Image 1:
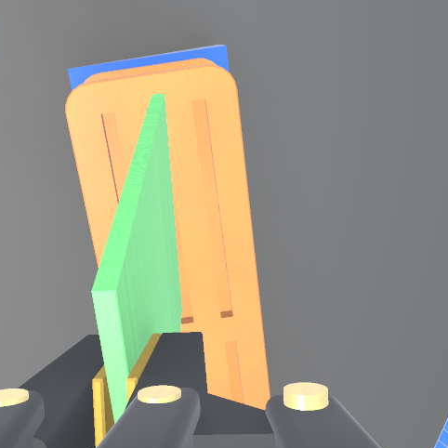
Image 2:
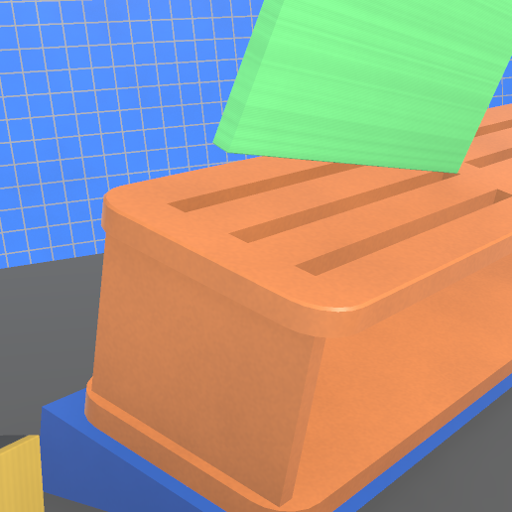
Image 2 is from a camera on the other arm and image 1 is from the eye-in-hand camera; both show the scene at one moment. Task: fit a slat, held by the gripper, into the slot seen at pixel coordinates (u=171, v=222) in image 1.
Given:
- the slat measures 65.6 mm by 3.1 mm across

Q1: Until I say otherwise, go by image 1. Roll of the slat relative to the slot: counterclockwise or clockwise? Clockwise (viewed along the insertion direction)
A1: clockwise
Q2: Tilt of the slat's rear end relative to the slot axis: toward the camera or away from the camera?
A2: away
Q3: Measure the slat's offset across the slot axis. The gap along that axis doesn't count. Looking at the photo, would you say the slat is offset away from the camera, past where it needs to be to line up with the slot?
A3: No
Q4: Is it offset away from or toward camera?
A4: Toward
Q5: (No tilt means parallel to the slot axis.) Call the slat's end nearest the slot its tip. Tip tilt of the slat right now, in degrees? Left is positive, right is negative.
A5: -6.0°
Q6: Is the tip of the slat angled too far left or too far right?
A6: Too far right
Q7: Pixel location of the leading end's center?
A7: [168, 212]
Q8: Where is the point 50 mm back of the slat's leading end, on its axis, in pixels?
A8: [152, 326]
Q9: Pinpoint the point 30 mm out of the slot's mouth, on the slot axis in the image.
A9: [175, 260]
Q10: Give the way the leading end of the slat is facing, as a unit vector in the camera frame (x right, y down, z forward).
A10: [0.03, -0.52, 0.85]
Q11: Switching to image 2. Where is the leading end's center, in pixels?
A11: [356, 161]
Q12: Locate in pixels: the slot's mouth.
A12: [363, 199]
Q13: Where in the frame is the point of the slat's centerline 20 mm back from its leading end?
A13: [404, 47]
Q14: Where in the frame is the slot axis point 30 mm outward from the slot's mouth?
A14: [400, 26]
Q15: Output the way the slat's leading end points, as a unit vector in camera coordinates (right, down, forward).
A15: [-0.40, 0.86, 0.32]
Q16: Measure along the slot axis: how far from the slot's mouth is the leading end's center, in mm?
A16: 7.9 mm
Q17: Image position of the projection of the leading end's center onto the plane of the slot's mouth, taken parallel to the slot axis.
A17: [347, 205]
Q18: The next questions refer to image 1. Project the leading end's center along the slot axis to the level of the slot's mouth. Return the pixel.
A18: [167, 204]
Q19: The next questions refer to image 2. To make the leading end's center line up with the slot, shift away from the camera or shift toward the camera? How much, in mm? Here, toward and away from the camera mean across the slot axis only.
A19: away, 4.8 mm
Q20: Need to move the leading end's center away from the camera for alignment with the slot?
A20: yes
